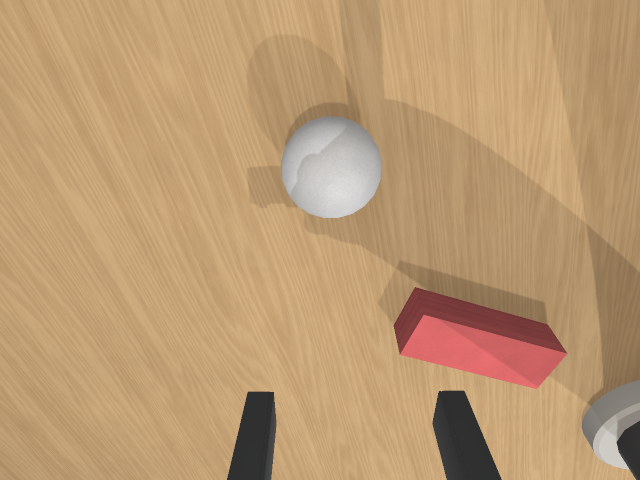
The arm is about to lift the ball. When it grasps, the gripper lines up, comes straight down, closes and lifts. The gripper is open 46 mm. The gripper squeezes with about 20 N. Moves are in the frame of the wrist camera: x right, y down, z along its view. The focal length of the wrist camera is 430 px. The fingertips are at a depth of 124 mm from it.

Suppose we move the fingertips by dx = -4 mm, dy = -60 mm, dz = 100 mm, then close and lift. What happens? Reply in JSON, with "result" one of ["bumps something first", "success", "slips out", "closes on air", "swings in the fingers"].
{"result": "slips out"}
